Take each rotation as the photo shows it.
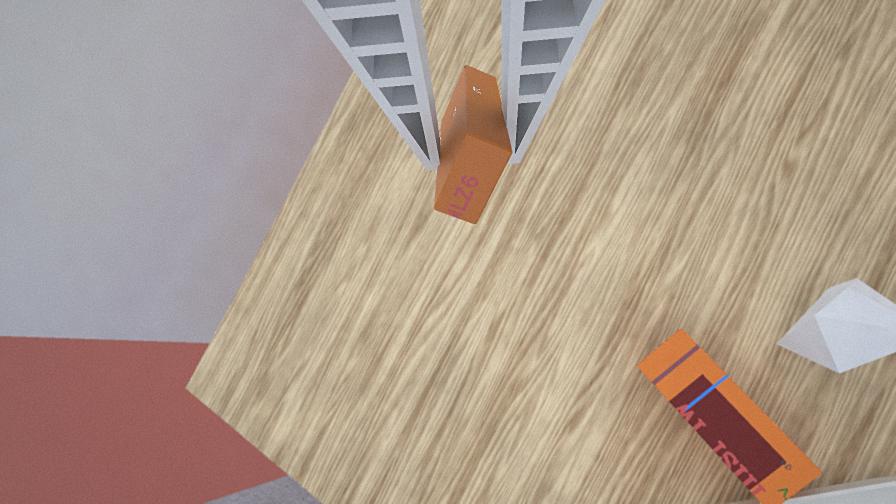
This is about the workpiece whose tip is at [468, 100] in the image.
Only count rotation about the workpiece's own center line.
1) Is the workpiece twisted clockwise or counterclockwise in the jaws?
clockwise
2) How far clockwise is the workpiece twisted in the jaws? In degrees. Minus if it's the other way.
27
